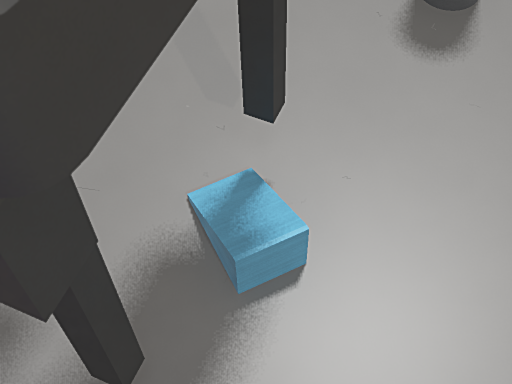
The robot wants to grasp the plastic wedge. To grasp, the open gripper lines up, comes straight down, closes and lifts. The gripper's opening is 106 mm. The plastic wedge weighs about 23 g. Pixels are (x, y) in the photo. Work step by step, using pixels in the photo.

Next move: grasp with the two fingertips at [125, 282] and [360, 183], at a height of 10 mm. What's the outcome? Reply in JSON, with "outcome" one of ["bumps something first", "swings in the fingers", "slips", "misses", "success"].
Way in: clear.
The fingers overlap it by 13 mm from their tips.
Width at the pads: 30 mm
Once gripped, the pads press on it head-on.
Weight: about 23 g
Center of mass: [251, 230], 0 mm horizontally from the middle of where it's gripped
The pads can hold that.
Answer: {"outcome": "success"}
